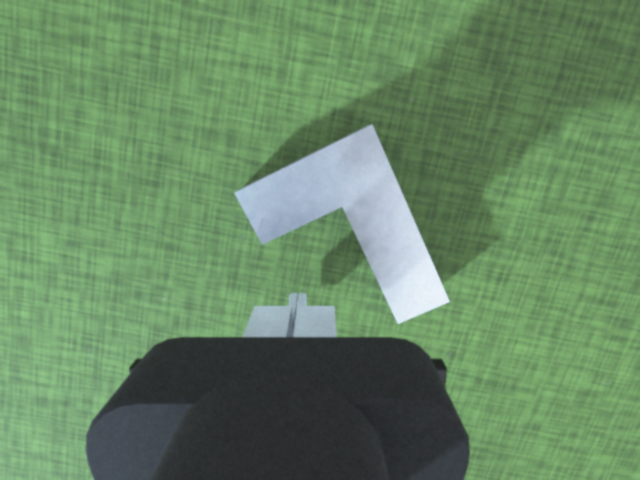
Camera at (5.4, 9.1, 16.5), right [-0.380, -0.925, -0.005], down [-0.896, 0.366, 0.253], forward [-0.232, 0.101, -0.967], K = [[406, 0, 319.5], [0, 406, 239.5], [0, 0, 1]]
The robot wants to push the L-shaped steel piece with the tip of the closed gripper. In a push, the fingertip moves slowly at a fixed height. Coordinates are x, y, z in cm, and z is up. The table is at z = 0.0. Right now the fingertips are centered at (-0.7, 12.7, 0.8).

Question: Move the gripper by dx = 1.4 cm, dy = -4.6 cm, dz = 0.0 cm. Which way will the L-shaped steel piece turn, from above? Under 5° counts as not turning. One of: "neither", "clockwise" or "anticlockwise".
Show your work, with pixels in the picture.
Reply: The push goes from (298, 305) to (390, 236).
In the picture, it goes mostly right.
The center of mass is at (354, 216).
The push's line passes below the center of mass.
Pushing right, below the center of mass, turns it counterclockwise.
Answer: anticlockwise
